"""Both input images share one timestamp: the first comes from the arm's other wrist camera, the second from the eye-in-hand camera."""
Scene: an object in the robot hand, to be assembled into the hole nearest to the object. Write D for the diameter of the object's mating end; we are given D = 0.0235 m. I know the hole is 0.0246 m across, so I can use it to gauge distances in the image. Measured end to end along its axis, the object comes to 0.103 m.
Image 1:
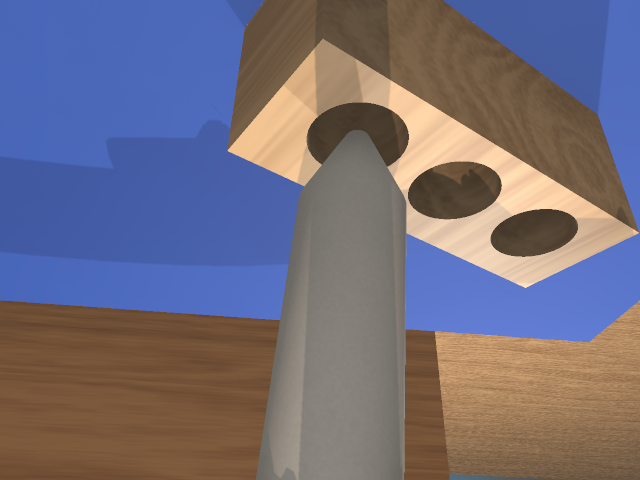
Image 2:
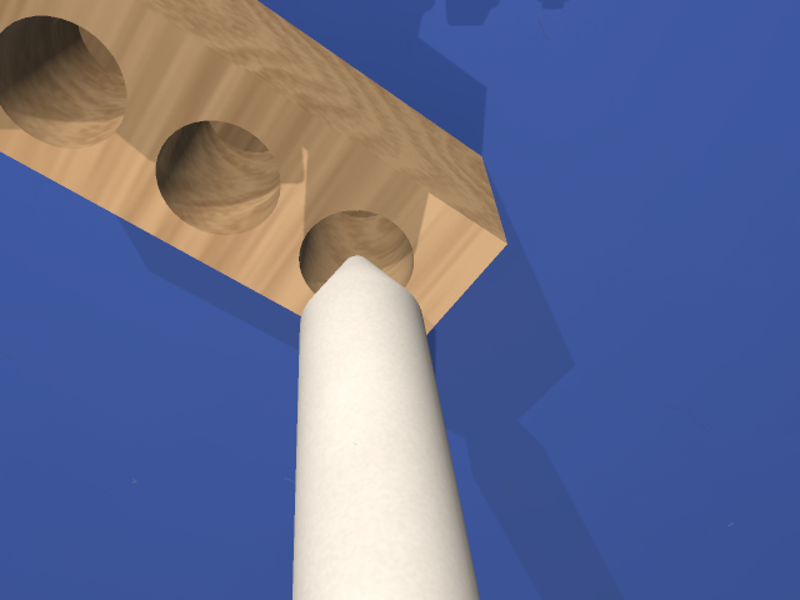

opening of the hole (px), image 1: (357, 140)
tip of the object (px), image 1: (357, 139)
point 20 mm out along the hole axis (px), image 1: (359, 206)
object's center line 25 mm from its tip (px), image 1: (350, 220)
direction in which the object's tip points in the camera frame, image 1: [0.09, -0.80, 0.59]
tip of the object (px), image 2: (356, 267)
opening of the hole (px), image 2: (356, 262)
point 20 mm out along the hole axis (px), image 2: (353, 314)
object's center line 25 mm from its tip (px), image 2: (363, 339)
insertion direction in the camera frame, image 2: [-0.02, -0.54, 0.84]
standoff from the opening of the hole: 0.4 mm
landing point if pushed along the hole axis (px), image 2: (357, 266)
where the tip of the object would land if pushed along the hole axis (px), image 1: (357, 137)
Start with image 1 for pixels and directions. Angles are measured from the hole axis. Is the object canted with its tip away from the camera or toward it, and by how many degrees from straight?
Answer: Tip away from the camera, 3°
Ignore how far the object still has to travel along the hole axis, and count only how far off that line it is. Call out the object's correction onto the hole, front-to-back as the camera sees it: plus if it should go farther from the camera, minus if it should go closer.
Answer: +1.0 mm
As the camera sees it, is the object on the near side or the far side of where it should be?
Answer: the near side
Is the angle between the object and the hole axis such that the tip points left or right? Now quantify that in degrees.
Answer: right, 4°
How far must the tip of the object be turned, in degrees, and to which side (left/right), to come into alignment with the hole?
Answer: 4 degrees, left
